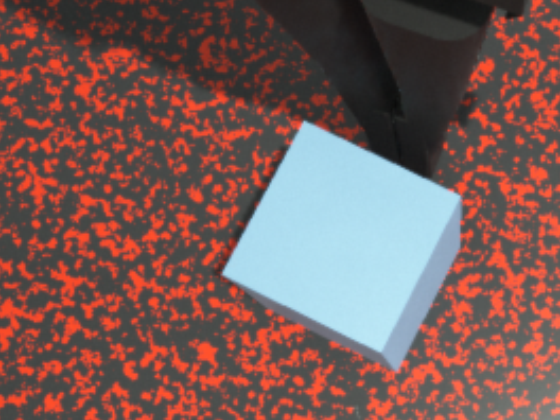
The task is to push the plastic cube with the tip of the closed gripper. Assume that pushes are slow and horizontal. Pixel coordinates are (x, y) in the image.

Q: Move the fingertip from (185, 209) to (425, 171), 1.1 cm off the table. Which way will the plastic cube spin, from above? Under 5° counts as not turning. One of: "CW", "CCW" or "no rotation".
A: CW
